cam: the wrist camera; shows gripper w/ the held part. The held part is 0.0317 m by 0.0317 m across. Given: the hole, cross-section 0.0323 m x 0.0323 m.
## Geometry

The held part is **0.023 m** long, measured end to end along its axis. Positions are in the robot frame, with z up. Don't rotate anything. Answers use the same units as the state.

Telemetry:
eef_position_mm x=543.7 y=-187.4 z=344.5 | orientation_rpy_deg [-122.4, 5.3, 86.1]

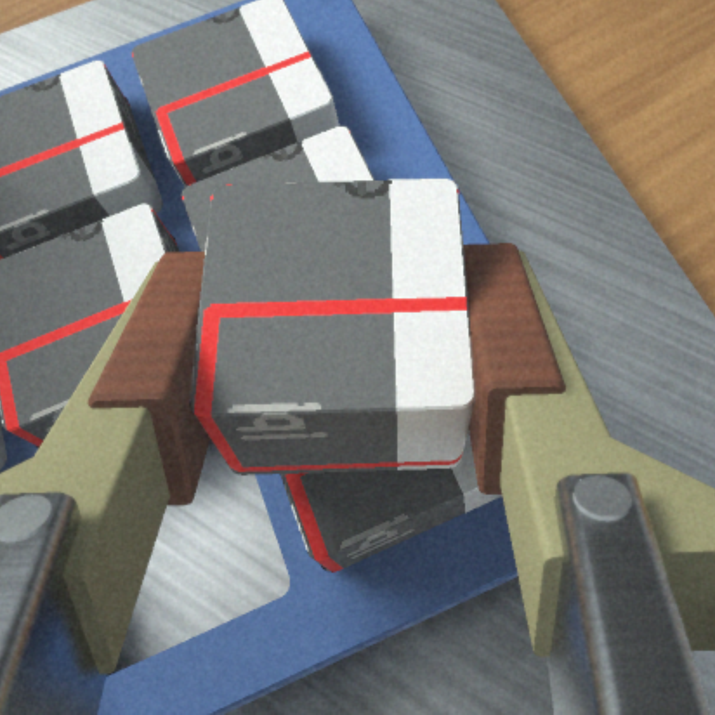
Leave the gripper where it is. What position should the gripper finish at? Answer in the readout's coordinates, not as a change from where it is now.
x=543.7 y=-187.4 z=344.5
